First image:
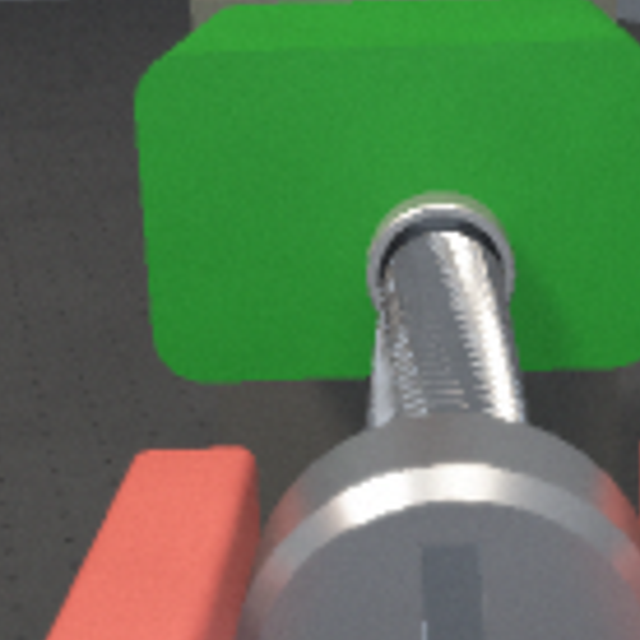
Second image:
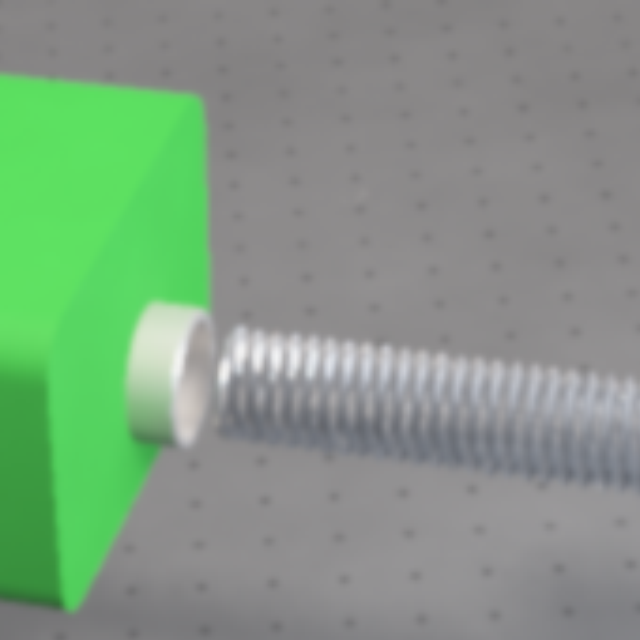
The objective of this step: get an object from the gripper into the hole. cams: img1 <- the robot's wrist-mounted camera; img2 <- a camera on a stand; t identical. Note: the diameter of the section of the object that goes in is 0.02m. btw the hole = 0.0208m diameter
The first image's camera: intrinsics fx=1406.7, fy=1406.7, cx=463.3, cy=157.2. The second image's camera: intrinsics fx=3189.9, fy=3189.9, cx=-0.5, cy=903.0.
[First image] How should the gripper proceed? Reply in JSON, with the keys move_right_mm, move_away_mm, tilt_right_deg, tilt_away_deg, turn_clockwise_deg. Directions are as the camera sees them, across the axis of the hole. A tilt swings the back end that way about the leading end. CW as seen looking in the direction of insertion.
{"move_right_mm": -0.2, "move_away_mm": 0.0, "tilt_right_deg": 0, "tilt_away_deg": 0, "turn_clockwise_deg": 0}
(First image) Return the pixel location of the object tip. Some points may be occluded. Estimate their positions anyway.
(443,288)
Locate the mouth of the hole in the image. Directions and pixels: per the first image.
(441,277)
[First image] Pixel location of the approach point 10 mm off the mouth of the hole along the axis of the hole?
(442,296)
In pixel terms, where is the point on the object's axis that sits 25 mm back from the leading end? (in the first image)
(444,341)
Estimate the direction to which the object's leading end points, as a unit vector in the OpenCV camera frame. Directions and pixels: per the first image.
[-0.02, -0.21, 0.98]
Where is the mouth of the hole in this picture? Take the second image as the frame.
(194,379)
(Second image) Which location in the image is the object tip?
(228,383)
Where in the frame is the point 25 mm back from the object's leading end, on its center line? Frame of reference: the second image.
(367,401)
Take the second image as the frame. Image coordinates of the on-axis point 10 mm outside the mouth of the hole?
(249,386)
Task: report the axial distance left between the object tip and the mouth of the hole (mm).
6
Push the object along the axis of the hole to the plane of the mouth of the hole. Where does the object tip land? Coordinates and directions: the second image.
(194,379)
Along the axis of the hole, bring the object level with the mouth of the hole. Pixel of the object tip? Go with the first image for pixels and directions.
(442,277)
